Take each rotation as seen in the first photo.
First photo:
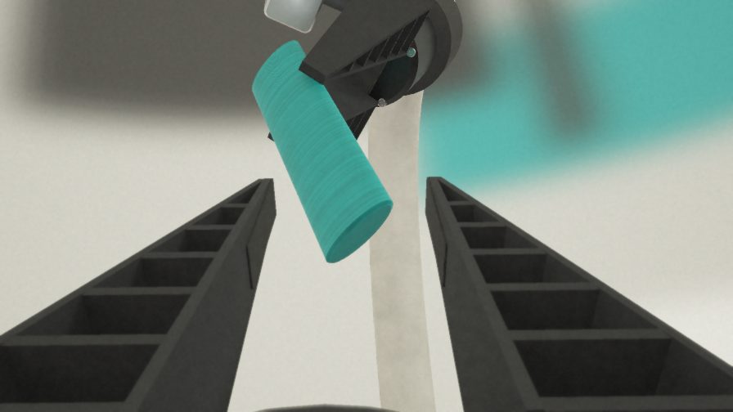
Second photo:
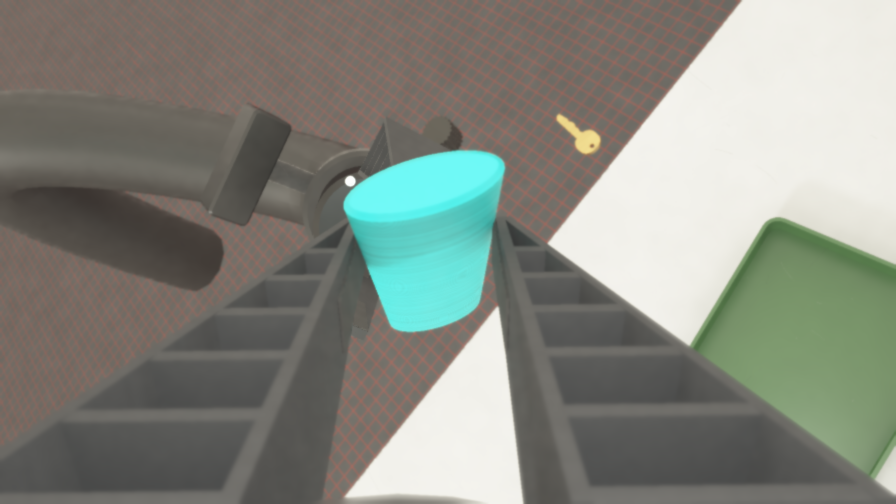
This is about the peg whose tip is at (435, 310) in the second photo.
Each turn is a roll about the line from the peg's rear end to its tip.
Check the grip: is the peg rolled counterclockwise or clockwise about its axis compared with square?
Clockwise
